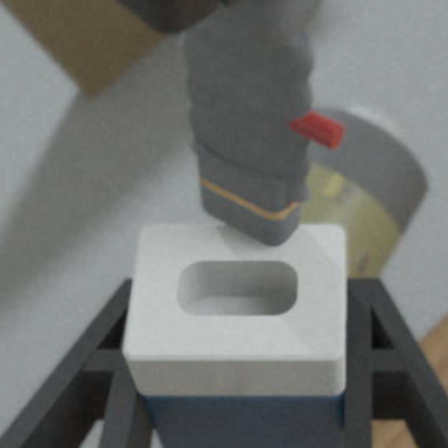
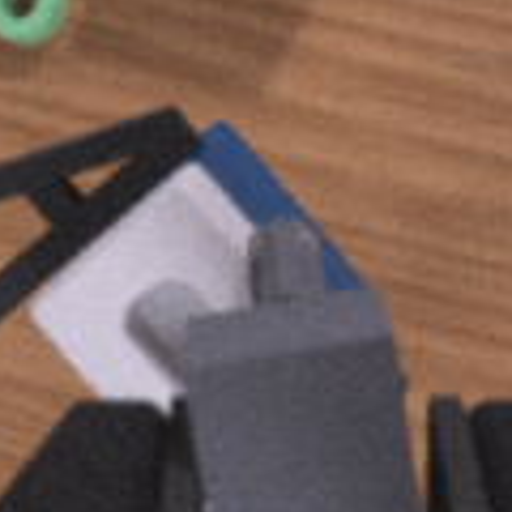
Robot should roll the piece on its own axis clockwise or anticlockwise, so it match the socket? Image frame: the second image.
anticlockwise

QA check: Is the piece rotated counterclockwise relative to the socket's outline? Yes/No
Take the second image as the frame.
No

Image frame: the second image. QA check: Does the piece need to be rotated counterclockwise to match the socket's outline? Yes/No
Yes

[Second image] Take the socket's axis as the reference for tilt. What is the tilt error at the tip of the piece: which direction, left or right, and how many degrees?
Left, 5°

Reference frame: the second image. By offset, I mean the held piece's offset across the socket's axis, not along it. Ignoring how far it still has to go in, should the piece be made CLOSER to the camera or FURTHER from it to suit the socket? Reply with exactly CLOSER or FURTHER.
FURTHER

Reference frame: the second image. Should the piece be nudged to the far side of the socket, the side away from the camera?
Yes

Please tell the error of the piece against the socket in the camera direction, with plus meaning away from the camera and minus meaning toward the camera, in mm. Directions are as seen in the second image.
-7.6 mm

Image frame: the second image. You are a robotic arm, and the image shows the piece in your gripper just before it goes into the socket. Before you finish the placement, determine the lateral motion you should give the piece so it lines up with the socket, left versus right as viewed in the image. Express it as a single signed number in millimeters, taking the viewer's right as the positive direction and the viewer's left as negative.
-5.5 mm
